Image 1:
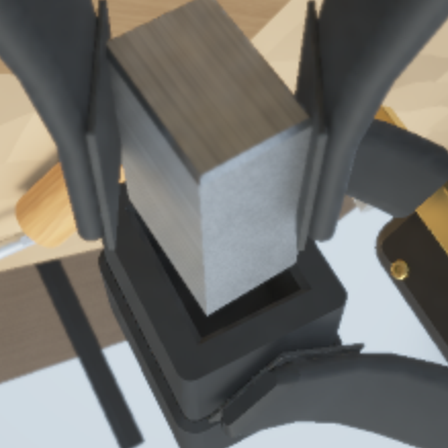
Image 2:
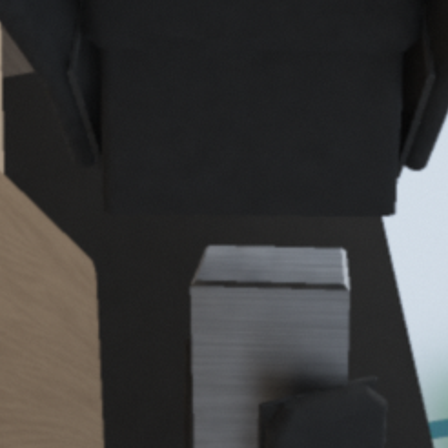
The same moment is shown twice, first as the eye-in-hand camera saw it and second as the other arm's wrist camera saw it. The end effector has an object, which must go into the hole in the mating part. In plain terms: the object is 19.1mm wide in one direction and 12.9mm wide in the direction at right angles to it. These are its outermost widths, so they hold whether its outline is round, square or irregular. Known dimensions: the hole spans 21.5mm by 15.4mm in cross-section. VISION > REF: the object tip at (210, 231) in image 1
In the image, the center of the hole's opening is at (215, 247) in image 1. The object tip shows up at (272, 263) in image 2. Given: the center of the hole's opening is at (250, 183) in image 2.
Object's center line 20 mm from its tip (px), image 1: (207, 145)
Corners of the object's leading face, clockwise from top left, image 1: (135, 201), (212, 160), (288, 263), (208, 311)
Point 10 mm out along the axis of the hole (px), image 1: (214, 211)
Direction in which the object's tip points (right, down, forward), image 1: [0.01, 0.49, 0.87]
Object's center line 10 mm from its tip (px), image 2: (272, 335)
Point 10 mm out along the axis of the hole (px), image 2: (249, 261)
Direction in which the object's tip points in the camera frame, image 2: [0.00, -0.98, -0.20]
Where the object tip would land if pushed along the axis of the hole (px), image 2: (274, 179)
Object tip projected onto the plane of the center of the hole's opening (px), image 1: (212, 270)
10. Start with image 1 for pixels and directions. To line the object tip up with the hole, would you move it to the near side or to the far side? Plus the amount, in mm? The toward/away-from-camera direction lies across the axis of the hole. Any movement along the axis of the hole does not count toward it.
3.5 mm to the far side
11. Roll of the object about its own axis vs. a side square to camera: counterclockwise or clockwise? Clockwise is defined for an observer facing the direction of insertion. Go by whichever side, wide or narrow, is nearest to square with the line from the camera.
Counterclockwise
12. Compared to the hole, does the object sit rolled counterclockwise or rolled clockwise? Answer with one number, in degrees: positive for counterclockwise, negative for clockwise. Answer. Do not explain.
5
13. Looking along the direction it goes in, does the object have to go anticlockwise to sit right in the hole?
No
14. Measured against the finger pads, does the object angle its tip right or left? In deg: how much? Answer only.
1° right
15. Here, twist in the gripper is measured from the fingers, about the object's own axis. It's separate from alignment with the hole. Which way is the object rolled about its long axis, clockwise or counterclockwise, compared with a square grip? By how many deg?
32° counterclockwise
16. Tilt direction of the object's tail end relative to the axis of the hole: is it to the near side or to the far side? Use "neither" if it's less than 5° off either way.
neither
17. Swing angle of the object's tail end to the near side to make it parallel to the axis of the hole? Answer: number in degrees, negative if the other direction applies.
-1
